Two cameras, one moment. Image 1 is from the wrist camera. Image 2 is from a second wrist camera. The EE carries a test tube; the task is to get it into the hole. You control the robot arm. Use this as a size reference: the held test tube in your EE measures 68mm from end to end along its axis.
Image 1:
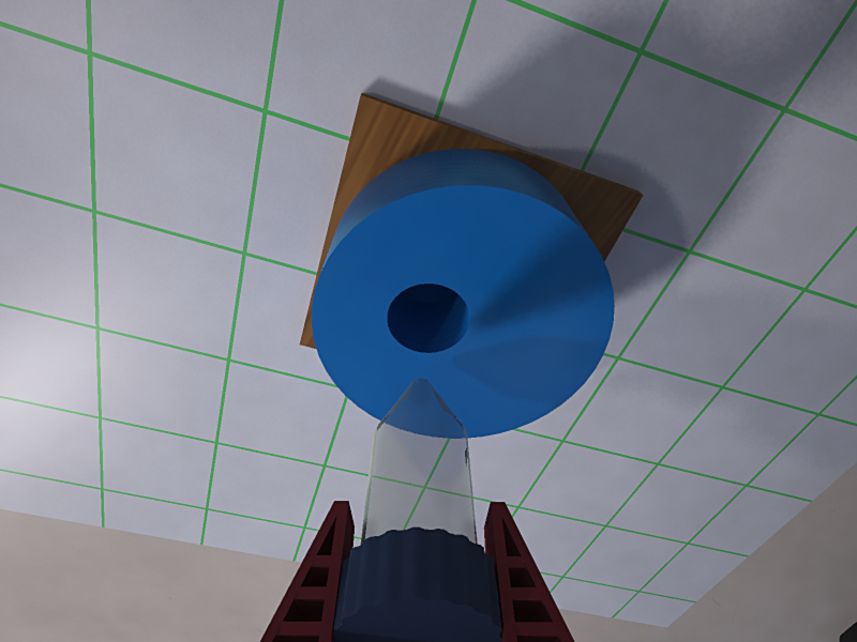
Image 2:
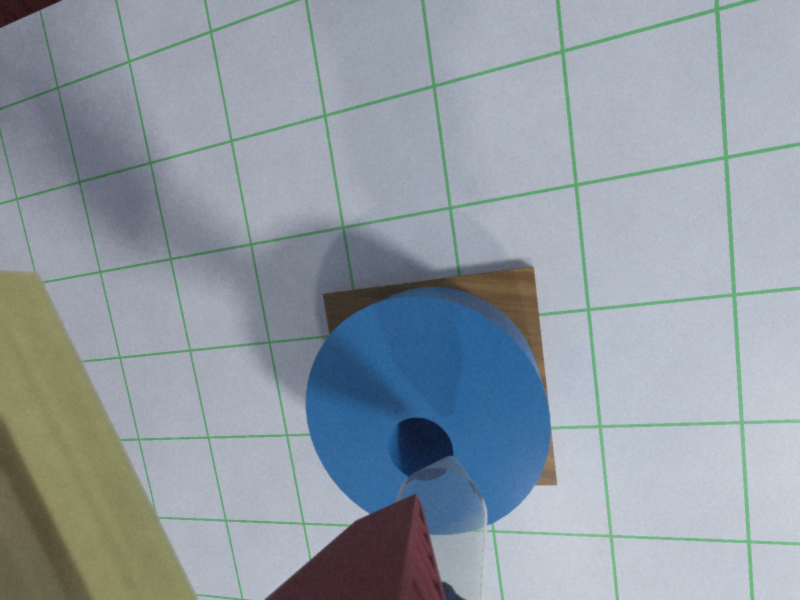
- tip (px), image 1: (421, 386)
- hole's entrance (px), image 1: (428, 319)
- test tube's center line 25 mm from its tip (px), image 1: (420, 453)
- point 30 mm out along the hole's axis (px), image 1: (428, 387)
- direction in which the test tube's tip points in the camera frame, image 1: [-0.01, -0.55, 0.84]
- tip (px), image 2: (451, 464)
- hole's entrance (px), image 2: (419, 449)
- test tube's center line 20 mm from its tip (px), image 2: (441, 507)
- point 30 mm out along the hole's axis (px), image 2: (397, 504)
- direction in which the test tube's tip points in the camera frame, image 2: [0.24, -0.13, 0.96]
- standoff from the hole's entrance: 13.8 mm
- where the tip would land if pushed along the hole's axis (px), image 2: (456, 442)
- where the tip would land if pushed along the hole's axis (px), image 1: (421, 356)
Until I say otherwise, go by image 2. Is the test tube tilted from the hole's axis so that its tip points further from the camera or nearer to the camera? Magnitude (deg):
0 degrees
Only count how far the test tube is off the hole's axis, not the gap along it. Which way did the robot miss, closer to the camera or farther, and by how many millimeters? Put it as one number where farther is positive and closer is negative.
-7.5 mm
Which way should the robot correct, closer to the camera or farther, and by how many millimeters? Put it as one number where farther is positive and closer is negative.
+7.5 mm
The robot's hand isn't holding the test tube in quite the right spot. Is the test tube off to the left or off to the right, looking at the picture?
It's off to the right.
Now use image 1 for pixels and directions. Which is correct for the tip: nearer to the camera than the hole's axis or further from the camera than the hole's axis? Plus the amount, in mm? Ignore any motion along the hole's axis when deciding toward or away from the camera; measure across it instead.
13.4 mm further
